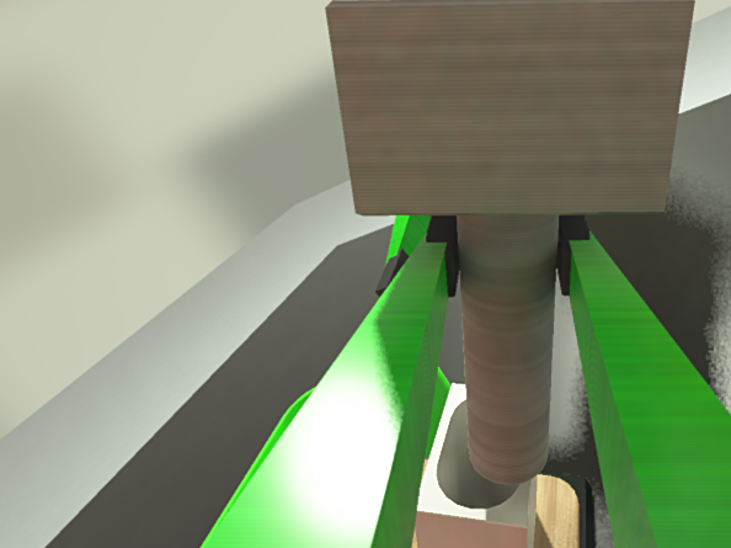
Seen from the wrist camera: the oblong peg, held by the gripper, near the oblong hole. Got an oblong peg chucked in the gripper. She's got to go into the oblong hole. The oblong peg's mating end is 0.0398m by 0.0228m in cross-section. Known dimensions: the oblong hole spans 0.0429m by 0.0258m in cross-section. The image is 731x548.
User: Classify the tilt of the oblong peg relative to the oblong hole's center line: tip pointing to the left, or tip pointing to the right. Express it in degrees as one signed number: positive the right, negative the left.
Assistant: 0
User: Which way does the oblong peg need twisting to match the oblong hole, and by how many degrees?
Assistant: Clockwise, 8°
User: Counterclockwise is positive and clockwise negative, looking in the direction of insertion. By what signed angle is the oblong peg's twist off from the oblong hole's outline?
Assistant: +8°
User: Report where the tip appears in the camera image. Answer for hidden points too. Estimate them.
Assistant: [508, 424]
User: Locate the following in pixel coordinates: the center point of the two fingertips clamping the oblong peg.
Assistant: [507, 222]
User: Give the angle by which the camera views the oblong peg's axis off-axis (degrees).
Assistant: 42
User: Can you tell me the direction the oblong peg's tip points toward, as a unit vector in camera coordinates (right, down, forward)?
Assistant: [0.02, 0.90, 0.44]
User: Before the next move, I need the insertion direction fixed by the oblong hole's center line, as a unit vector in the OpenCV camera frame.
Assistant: [0.02, 0.90, 0.44]
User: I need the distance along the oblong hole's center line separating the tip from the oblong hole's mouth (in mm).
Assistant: 10
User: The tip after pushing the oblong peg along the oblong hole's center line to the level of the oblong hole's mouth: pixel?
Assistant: [508, 447]
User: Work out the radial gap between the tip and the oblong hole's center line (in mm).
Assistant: 8
